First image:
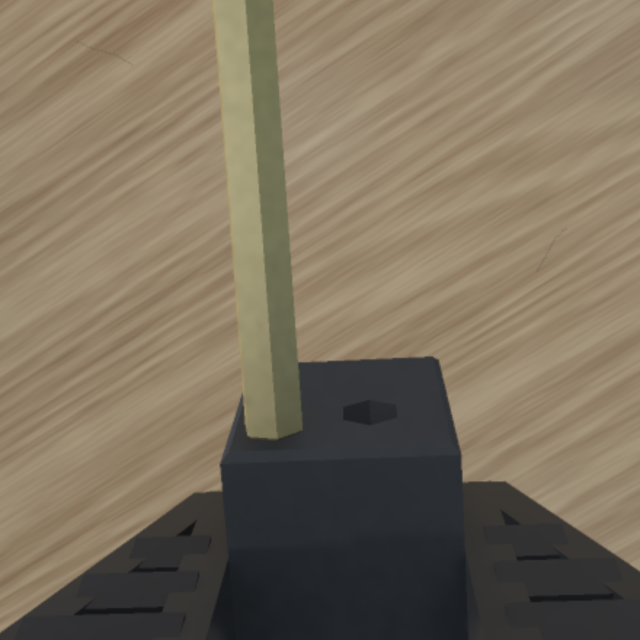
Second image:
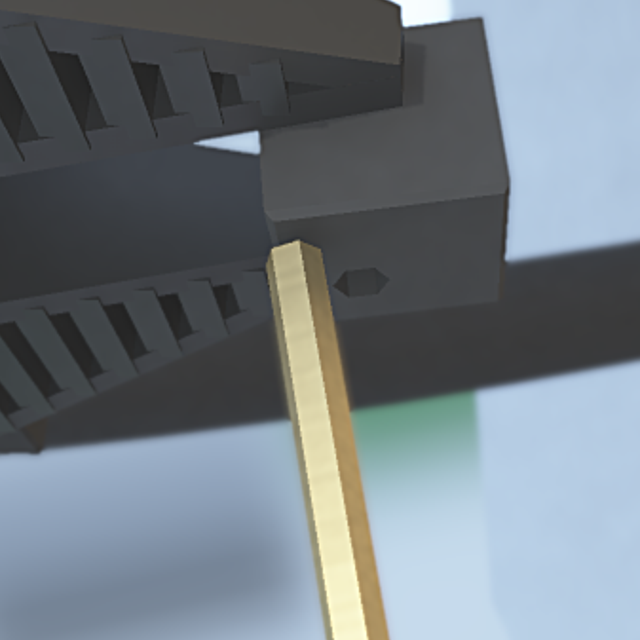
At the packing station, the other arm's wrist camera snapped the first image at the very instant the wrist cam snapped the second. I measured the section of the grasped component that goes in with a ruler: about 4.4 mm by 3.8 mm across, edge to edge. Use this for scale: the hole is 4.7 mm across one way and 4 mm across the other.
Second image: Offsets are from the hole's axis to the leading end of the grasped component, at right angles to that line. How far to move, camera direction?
6.4 mm away from the camera.
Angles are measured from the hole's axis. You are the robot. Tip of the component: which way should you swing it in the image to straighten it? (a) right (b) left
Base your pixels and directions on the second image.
a
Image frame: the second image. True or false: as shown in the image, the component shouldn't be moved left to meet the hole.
True
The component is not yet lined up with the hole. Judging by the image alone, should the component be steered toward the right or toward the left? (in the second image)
Toward the right
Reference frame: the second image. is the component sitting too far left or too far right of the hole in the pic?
too far left
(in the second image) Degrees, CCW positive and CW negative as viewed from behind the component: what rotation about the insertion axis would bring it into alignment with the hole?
-12°
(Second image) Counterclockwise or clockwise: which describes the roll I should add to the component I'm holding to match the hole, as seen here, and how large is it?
Clockwise, 12°.
